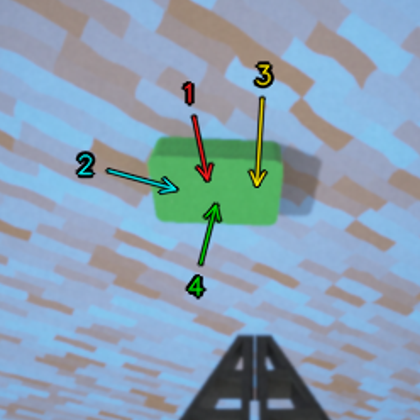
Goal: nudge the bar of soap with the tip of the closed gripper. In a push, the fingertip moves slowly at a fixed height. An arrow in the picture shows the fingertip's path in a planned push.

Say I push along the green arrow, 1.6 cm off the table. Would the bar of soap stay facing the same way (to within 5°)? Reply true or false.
true

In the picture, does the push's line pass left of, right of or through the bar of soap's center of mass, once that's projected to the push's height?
Through it

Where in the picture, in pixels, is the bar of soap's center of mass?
(217, 182)

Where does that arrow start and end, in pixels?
From (200, 263) to (215, 205)
